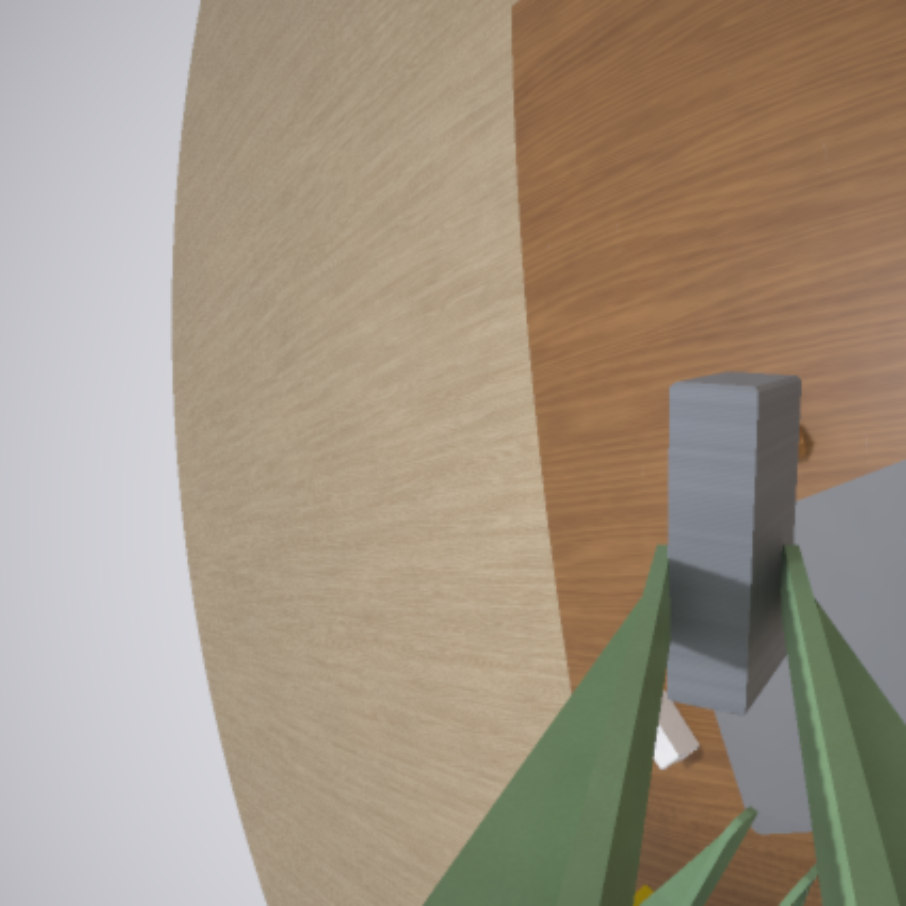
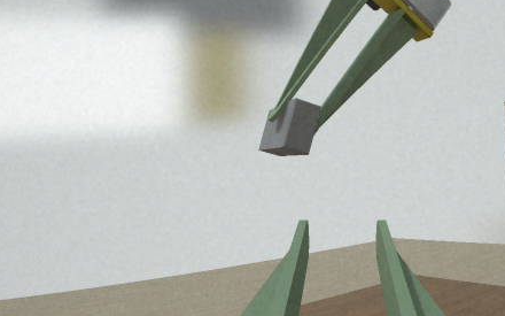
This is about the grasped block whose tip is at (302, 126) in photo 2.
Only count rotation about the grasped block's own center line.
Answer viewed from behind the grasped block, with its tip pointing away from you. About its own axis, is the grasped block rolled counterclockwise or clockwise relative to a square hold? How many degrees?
clockwise, 19.8°
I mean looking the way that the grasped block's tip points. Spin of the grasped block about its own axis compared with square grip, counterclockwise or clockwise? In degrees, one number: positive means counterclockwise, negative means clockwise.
-19.8
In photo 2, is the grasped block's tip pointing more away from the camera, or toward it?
toward
